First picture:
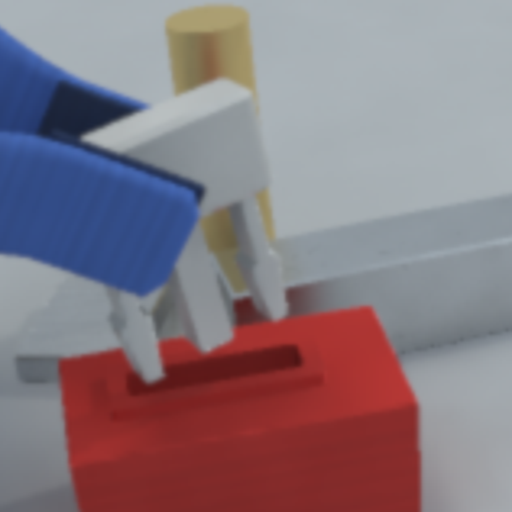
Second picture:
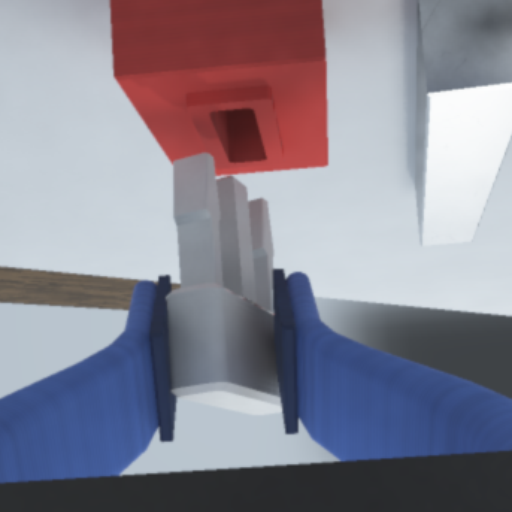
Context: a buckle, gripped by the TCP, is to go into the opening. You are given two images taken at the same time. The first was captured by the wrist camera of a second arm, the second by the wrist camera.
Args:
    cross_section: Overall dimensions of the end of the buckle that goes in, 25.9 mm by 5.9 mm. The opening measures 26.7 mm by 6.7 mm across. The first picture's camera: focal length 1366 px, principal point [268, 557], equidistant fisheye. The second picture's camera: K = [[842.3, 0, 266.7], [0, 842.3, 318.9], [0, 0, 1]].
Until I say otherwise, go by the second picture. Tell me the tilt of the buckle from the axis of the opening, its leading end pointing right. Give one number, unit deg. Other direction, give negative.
-1

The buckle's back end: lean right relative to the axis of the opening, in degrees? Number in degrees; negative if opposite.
1

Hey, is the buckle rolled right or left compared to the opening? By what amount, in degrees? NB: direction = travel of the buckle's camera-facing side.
18° left

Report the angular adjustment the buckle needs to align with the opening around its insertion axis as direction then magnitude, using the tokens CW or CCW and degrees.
CW 18

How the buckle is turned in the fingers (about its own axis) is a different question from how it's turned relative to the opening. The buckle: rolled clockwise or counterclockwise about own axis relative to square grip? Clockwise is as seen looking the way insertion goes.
Counterclockwise

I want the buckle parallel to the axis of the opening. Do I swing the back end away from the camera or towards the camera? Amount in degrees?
8° away

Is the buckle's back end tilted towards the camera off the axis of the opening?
Yes
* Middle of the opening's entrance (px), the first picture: [213, 369]
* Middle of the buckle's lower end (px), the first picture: [210, 340]
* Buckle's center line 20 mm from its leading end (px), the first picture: [174, 222]
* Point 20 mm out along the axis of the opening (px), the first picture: [198, 254]
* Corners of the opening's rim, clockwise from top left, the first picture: [124, 372], [296, 342], [305, 366], [128, 397]
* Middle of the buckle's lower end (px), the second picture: [223, 183]
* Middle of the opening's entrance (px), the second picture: [240, 138]
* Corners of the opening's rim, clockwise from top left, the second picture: [207, 111], [253, 107], [267, 160], [229, 163]
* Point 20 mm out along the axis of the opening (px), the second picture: [248, 259]
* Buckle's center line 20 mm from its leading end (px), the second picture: [232, 302]
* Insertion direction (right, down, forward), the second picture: [-0.07, -0.99, 0.11]
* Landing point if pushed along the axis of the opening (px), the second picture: [220, 139]
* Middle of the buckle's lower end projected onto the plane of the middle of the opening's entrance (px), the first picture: [215, 380]

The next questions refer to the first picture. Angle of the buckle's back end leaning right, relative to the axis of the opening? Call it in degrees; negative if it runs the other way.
-8

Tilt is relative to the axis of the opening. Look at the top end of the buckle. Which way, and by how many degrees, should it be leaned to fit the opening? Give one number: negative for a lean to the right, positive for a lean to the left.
-8°

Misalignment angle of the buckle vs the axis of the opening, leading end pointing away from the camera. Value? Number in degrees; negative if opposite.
-1

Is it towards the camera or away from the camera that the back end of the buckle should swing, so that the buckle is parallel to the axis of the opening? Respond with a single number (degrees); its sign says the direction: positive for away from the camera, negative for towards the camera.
-1
